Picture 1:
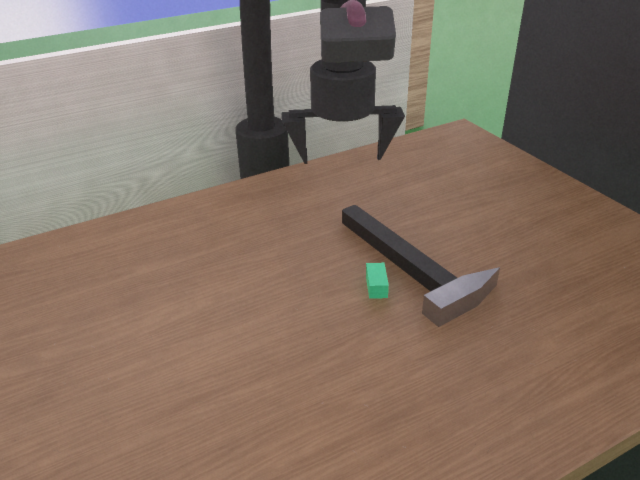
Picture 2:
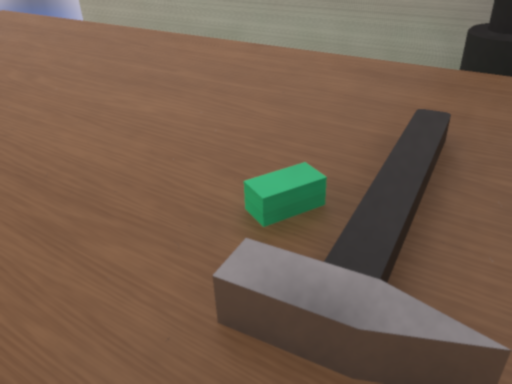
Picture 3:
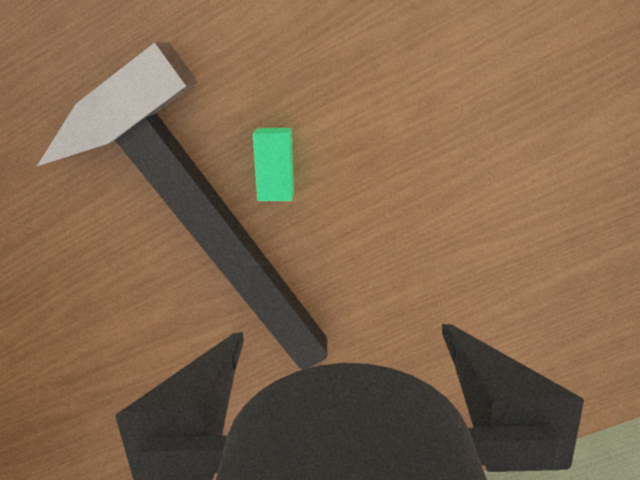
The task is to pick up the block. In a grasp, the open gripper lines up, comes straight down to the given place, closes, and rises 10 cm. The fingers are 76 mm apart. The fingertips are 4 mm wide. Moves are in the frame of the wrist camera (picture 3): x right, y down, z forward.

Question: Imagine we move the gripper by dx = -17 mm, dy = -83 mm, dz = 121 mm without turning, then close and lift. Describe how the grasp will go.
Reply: It's held firmly, and lifts cleanly.
